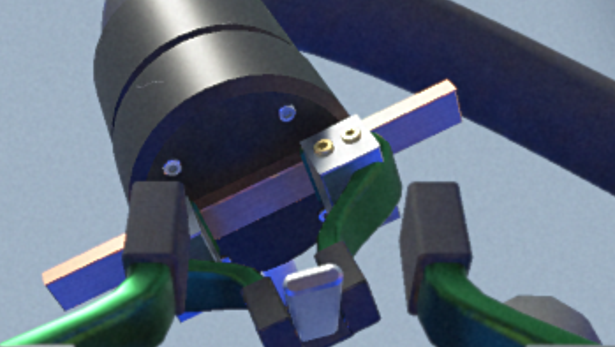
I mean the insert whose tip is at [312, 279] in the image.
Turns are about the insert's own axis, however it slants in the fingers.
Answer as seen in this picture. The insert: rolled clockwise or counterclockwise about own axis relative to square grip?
Clockwise
